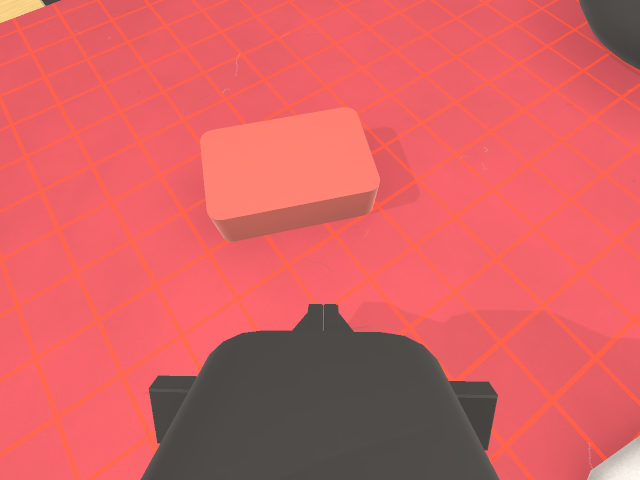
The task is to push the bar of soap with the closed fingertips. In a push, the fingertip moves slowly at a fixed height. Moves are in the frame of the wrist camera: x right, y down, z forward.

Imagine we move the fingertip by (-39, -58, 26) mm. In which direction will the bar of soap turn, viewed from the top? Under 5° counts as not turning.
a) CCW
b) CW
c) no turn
b

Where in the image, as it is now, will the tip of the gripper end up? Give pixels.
(241, 187)

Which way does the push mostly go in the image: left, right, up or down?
up

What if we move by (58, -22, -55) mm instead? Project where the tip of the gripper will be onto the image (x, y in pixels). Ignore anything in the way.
(563, 284)

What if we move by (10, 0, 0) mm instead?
(348, 319)

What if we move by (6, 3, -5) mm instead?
(337, 331)

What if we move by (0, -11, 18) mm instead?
(322, 286)

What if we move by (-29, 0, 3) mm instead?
(253, 318)
